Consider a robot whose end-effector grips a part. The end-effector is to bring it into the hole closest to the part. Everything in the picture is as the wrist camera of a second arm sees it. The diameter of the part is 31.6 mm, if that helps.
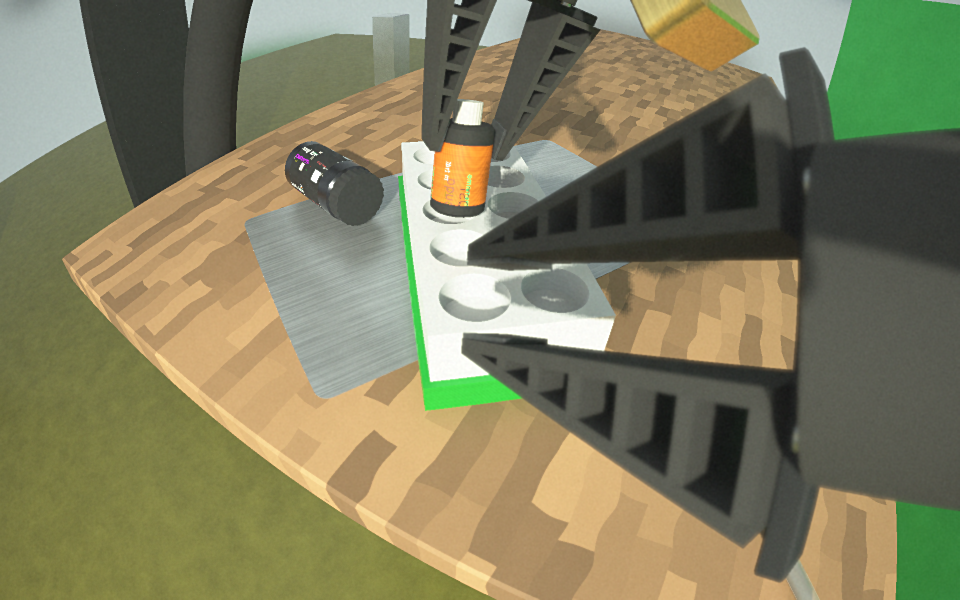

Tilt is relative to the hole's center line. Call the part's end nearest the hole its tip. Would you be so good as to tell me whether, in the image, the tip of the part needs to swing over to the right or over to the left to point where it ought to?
It needs to swing 5° over to the right.
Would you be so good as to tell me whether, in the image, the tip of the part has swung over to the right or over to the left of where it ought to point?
It has swung 5° over to the left.
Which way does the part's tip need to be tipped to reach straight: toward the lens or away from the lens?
Away from the lens, by 12°.
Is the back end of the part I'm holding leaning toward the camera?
No.
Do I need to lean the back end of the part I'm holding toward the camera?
Yes.
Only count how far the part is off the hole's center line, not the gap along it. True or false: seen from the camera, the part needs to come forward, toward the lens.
False
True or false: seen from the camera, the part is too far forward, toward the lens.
True
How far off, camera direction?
9.7 mm too close to the camera.
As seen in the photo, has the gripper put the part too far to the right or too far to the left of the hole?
It has put it too far to the right.
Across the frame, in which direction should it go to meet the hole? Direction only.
left
